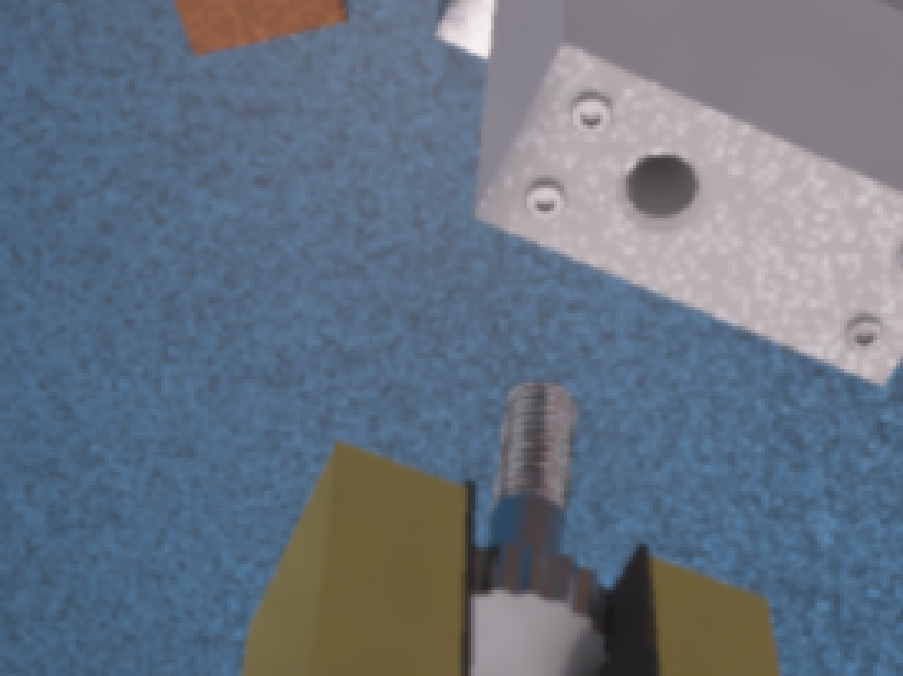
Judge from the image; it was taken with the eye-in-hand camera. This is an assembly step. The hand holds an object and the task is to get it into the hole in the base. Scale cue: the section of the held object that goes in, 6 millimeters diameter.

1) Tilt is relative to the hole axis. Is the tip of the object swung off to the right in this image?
Yes.

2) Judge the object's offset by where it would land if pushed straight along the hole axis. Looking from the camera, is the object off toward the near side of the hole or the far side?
Near side

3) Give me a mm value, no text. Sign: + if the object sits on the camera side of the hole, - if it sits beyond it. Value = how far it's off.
6.1

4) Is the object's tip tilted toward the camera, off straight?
Yes.

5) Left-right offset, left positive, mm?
10.9 mm
